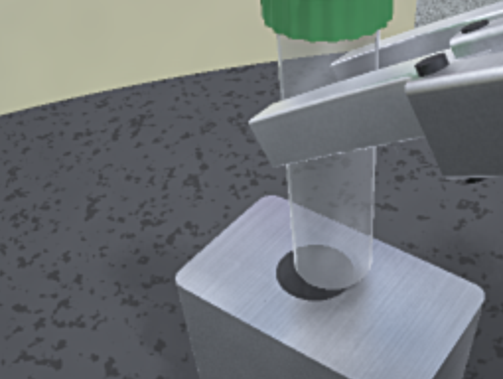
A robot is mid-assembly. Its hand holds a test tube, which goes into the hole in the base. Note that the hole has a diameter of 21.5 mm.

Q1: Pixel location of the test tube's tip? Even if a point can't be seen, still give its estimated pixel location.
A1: (332, 262)
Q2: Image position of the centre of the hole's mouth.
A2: (315, 271)
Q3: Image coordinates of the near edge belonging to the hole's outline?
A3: (314, 301)
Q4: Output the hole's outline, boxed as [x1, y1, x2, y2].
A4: [275, 244, 354, 300]
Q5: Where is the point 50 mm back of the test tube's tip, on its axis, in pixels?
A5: (329, 105)
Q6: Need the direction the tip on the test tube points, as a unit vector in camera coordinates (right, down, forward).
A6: [0.01, 0.64, 0.77]
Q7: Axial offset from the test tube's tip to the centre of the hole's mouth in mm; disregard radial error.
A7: 3.9 mm
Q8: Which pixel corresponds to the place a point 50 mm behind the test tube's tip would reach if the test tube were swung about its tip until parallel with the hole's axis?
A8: (336, 100)
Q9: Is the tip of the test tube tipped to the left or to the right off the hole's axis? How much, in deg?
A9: right, 2°
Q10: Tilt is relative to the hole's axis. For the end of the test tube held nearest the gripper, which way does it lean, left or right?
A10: left
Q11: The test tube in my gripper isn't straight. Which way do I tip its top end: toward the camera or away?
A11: Away from the camera.
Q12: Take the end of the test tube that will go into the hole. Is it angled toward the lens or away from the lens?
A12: Away from the lens
